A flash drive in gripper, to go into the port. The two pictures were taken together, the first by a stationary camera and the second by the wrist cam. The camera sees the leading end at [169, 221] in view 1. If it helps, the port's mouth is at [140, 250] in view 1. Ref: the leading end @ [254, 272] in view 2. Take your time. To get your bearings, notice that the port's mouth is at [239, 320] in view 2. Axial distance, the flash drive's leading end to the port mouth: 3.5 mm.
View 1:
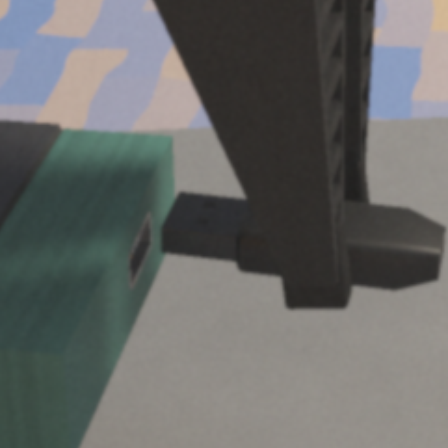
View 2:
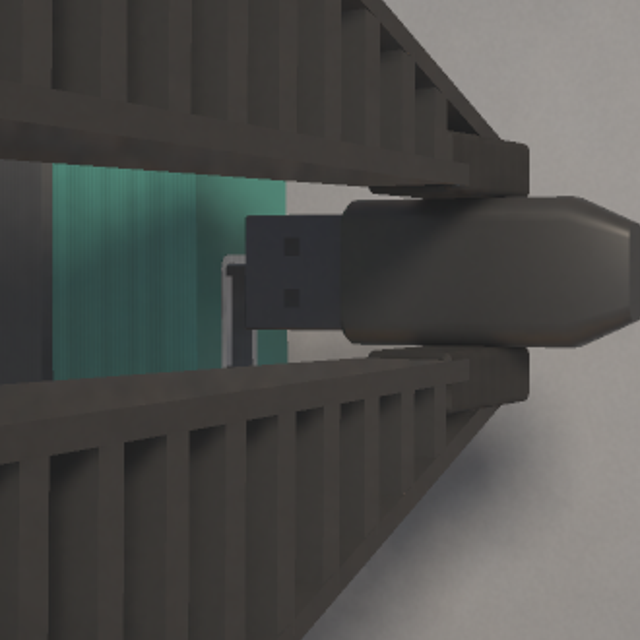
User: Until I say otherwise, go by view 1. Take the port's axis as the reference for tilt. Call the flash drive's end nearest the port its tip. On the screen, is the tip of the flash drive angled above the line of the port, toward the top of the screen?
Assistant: Yes
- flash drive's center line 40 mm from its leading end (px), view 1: [428, 251]
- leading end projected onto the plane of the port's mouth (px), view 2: [226, 273]
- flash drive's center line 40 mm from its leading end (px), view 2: [616, 271]
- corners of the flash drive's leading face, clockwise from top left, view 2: [243, 215], [265, 217], [265, 328], [243, 329]
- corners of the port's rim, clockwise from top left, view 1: [149, 216], [150, 243], [131, 285], [129, 256]
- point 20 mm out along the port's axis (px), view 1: [269, 260]
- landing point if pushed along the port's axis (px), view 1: [147, 219]
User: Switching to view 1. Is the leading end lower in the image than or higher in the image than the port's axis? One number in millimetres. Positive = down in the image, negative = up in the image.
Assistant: -4.7
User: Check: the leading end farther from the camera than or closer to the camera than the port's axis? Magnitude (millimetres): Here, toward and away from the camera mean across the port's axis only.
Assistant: farther, 3.2 mm
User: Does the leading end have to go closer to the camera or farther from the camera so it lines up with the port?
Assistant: closer
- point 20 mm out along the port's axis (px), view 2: [405, 318]
